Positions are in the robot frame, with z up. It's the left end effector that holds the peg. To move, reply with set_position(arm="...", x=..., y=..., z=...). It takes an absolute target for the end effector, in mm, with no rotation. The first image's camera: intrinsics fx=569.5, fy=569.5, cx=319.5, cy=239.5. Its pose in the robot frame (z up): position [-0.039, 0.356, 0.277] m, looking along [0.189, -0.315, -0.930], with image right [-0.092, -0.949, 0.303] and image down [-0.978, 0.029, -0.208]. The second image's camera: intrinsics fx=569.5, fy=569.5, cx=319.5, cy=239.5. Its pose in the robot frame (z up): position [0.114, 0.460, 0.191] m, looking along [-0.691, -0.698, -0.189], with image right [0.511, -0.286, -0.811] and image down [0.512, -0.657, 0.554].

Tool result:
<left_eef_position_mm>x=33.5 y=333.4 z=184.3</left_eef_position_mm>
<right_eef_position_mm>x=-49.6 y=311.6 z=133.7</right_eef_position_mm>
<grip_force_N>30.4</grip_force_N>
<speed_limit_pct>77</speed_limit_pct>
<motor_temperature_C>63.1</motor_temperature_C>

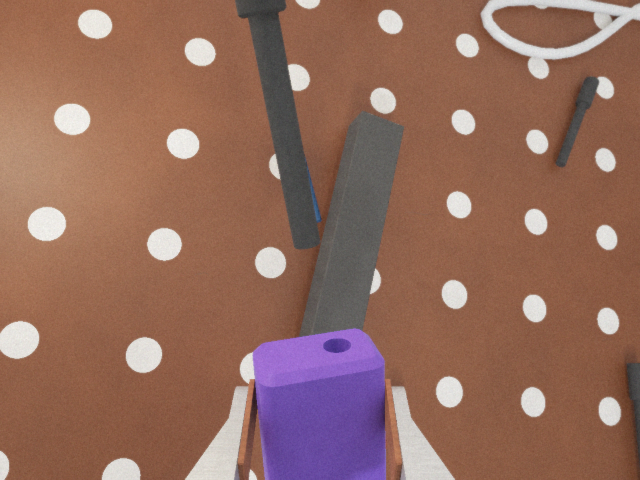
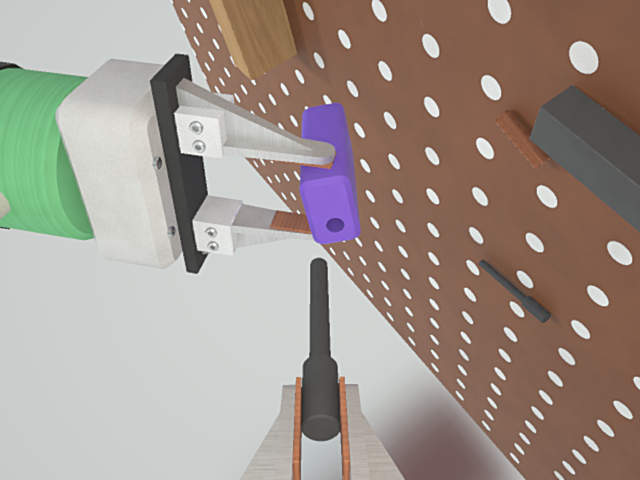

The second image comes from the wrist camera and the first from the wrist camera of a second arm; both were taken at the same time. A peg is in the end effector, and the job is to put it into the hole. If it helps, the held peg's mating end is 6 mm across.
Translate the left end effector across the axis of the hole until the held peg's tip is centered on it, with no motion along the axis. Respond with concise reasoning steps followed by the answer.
Now at x=33.5 y=333.4 z=184.3
Move by x=3.1 y=-7.3 z=-3.5
x: 33.5 + 3.1 = 36.6
y: 333.4 - 7.3 = 326.1
z: 184.3 - 3.5 = 180.8
Final answer: set_position(arm="left", x=36.6, y=326.1, z=180.8)
